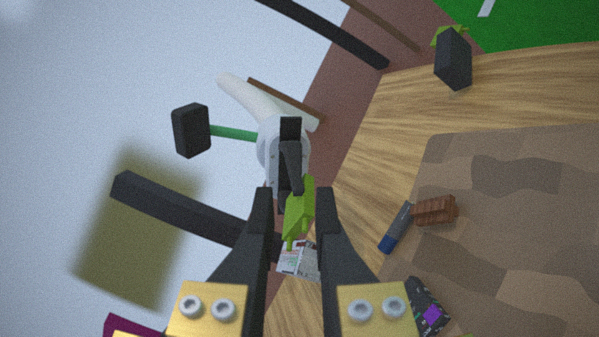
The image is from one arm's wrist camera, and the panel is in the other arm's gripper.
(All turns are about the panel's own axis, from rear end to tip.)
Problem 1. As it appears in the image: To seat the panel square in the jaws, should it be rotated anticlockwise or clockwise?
anticlockwise

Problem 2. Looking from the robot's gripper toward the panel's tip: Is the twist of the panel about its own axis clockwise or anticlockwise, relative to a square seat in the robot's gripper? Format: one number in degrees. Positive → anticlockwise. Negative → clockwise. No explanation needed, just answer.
26

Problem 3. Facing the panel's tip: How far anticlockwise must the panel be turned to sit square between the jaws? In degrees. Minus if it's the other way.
26

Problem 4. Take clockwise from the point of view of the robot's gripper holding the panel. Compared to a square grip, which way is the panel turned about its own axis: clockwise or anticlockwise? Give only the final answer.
anticlockwise

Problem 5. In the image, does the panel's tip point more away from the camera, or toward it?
toward
